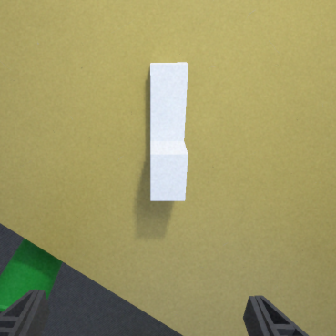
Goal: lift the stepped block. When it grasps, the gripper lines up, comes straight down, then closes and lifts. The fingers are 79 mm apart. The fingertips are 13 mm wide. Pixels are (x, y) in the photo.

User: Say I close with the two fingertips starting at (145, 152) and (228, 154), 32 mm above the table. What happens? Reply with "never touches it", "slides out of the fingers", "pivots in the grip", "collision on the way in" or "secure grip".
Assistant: secure grip
